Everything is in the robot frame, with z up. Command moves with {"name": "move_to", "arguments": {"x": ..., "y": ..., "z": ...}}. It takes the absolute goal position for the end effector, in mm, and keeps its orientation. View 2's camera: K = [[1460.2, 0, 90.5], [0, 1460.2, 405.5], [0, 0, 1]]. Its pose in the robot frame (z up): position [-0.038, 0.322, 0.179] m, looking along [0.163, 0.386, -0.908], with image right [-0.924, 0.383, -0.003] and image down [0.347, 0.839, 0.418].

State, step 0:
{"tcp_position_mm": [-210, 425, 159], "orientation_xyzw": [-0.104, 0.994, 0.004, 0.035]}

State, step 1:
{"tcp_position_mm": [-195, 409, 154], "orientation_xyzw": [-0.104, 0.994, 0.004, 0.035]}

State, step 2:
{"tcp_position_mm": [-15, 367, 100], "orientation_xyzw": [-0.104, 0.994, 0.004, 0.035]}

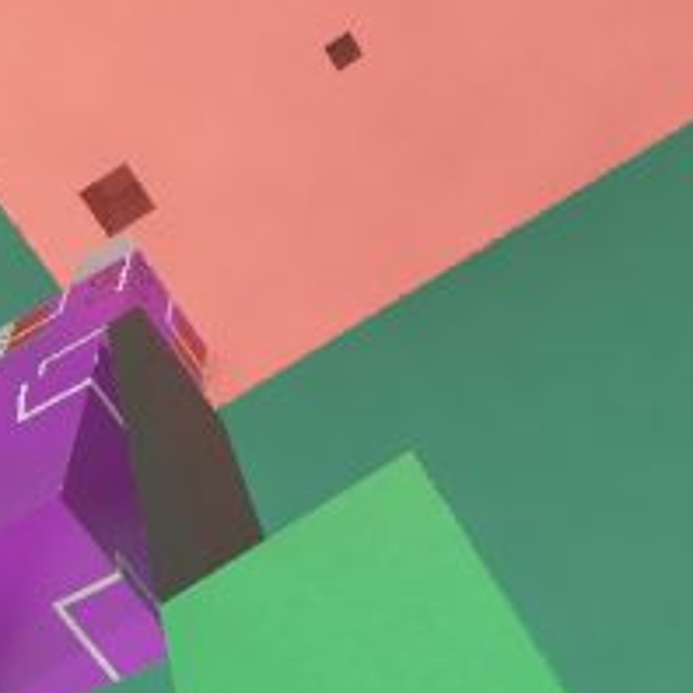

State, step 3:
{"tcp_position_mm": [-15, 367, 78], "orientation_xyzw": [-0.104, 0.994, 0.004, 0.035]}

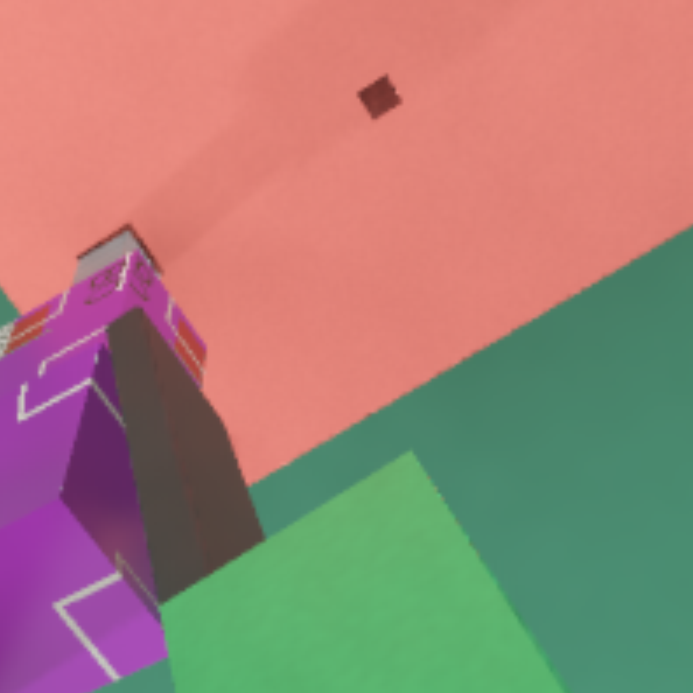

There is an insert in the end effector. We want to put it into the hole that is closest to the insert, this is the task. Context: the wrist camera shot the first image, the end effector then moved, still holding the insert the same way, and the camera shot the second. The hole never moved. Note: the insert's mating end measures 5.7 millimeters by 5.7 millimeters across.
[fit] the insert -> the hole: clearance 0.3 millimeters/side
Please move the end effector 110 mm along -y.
{"name": "move_to", "arguments": {"x": -15, "y": 257, "z": 78}}
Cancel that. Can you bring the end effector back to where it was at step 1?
{"name": "move_to", "arguments": {"x": -195, "y": 409, "z": 154}}
